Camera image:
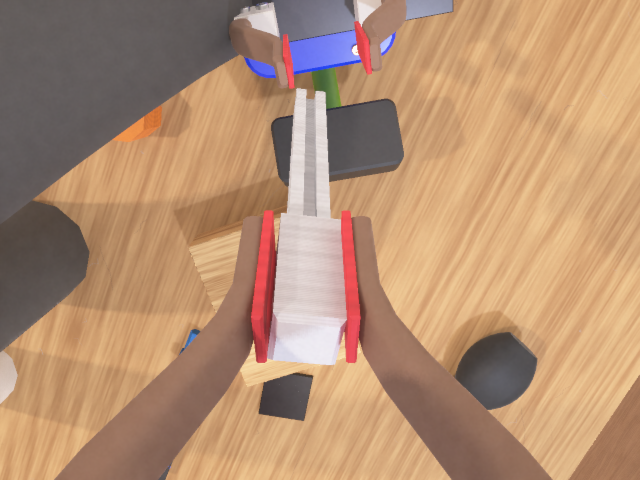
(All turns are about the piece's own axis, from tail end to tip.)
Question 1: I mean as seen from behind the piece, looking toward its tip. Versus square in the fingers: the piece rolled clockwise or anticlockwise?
clockwise
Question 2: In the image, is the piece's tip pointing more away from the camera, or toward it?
away
